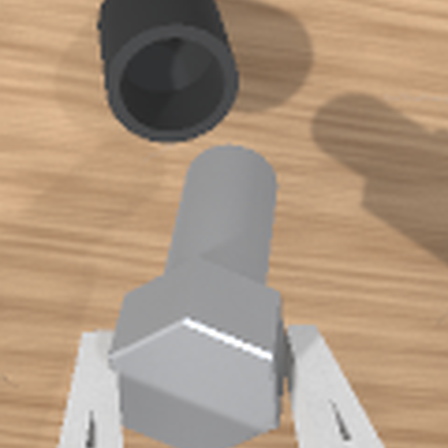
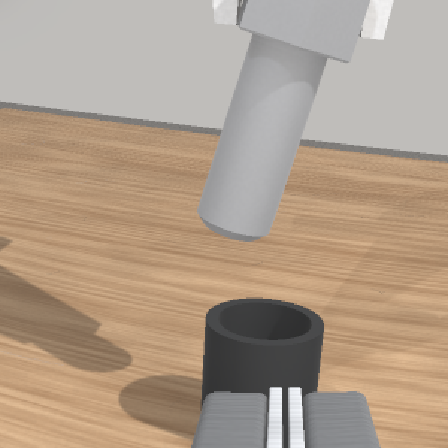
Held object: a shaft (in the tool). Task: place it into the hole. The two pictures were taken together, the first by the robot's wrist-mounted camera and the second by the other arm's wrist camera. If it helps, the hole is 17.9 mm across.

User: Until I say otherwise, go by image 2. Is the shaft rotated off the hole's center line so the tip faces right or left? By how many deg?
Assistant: left, 13.3 deg
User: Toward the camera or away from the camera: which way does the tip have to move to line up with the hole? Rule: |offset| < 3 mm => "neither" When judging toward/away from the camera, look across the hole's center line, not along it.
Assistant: toward
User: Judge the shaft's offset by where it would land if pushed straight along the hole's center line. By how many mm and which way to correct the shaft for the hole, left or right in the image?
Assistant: 8.0 mm right
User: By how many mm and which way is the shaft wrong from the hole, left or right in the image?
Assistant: 8.0 mm left
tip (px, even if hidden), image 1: [232, 177]
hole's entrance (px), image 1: [172, 85]
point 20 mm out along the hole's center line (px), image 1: [186, 146]
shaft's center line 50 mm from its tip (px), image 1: [196, 381]
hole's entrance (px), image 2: [265, 320]
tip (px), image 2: [230, 229]
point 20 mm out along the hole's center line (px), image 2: [273, 220]
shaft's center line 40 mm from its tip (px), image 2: [293, 36]
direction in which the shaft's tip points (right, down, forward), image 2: [-0.31, 0.95, 0.10]
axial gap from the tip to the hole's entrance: 14.6 mm
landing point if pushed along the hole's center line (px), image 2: [225, 297]
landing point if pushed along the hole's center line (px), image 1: [220, 132]
